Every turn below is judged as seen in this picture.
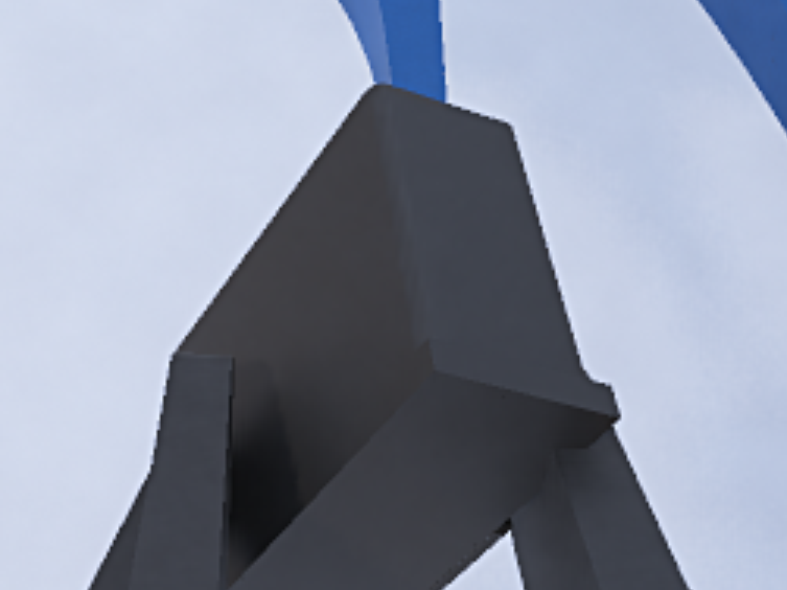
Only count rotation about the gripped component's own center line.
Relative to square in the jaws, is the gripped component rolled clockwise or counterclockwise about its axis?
Clockwise
